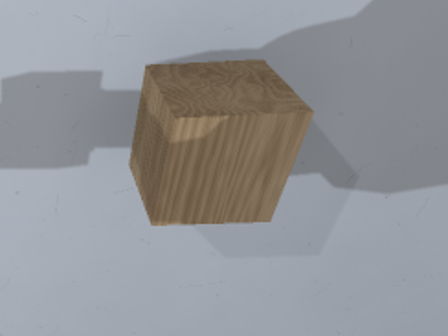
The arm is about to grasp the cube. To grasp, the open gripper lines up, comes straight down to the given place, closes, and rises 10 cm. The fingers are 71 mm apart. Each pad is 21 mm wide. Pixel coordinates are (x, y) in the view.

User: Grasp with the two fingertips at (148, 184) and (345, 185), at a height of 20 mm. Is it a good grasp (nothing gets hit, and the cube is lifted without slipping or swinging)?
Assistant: No
